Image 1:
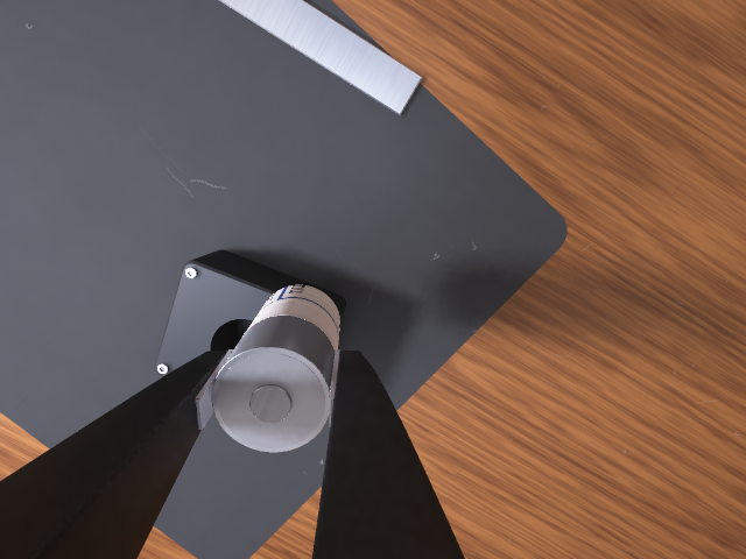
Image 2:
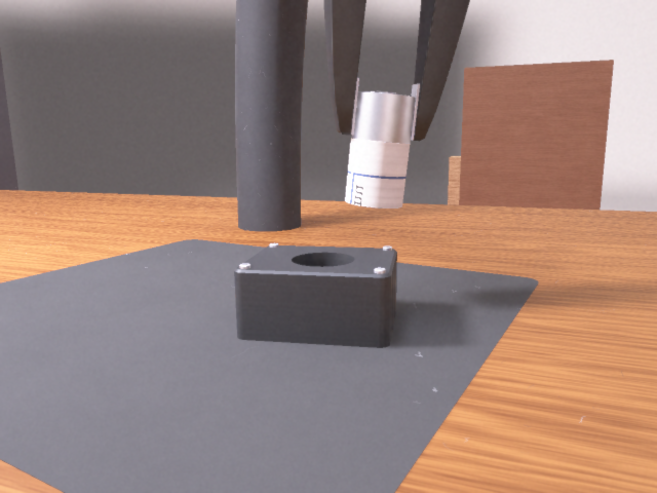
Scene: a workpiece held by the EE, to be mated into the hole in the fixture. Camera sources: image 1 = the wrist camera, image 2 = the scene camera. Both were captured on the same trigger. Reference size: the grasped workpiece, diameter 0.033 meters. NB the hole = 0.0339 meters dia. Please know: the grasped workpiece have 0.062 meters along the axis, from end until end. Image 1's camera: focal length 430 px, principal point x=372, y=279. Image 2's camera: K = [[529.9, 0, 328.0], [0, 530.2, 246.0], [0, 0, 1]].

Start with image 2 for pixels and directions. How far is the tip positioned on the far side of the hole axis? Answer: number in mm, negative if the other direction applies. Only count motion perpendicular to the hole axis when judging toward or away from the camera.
+31

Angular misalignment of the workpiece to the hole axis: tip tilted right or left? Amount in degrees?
6° left

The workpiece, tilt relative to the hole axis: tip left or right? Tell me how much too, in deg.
6° left
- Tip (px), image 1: x=300, y=322
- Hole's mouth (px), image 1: x=244, y=352
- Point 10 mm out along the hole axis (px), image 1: x=236, y=360
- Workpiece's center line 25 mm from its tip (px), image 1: x=291, y=348
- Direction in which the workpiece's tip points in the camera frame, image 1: [-0.03, -0.26, 0.96]
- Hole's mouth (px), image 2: x=323, y=259
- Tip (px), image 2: x=373, y=203
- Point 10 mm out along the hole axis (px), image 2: x=322, y=240
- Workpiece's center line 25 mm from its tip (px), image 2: x=378, y=160
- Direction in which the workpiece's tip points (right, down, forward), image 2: [-0.09, 0.97, 0.23]
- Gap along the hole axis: 25 mm
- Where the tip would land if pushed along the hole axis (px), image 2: x=373, y=247
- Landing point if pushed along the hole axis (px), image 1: x=312, y=305
